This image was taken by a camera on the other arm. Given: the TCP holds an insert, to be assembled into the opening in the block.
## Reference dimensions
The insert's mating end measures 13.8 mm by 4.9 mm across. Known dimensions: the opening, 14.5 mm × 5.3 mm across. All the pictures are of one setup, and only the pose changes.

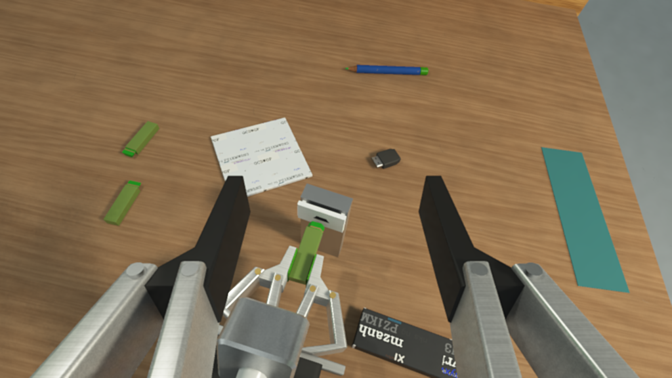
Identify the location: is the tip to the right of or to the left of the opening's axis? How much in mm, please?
Left, 2.0 mm

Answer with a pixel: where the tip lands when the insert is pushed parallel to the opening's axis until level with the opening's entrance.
[318, 220]

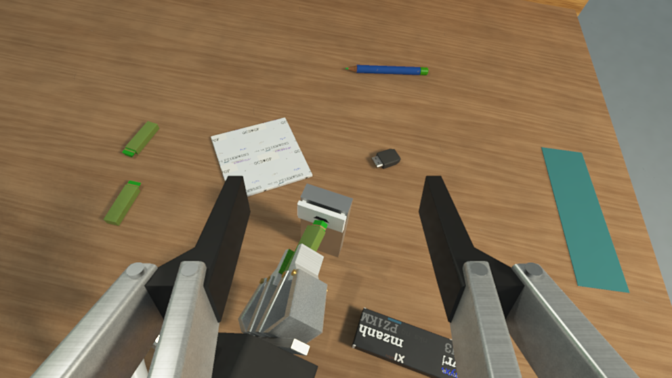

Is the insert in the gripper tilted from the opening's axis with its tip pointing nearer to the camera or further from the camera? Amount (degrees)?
Nearer, 2.2°

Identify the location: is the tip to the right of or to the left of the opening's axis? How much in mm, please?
Left, 0.1 mm

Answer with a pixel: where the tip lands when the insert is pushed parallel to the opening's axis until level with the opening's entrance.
[320, 219]
